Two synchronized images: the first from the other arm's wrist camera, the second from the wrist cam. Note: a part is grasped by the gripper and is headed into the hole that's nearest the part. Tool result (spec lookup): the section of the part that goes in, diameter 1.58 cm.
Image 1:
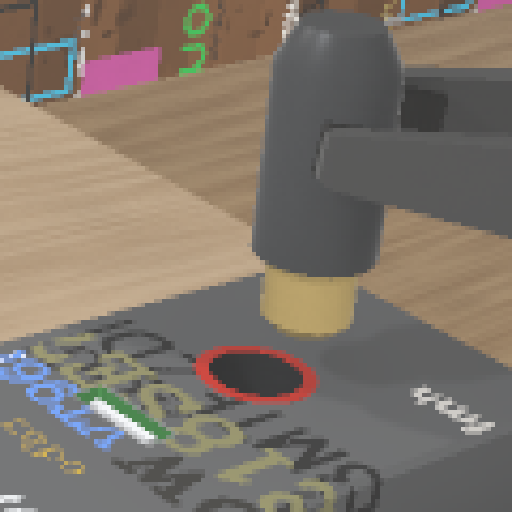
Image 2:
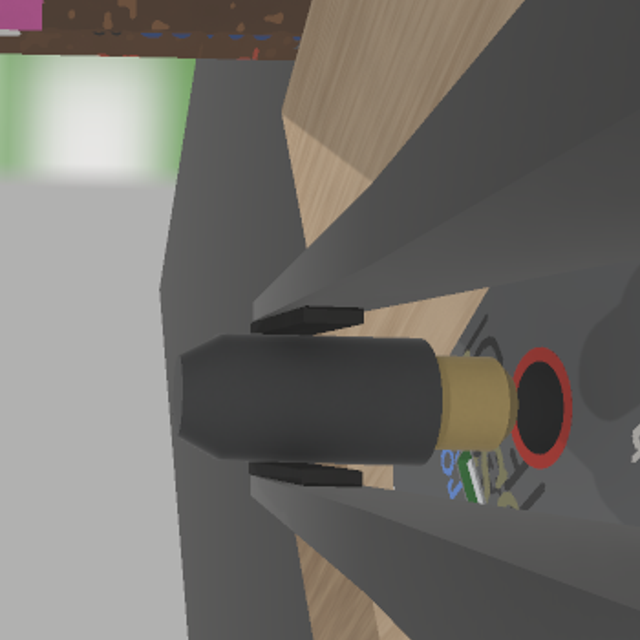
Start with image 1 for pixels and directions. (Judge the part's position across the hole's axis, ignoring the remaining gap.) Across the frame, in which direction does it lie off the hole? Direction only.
right

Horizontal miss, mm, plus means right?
6.8 mm

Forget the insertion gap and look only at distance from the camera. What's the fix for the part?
Move it toward the camera.

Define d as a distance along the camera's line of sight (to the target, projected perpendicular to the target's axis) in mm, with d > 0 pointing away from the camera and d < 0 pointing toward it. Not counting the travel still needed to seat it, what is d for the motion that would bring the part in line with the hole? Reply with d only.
-2.0

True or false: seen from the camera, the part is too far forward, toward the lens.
False

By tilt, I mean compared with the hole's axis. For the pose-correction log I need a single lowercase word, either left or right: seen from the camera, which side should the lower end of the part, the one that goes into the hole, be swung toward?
left

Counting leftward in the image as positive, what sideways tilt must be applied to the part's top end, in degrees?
-2°
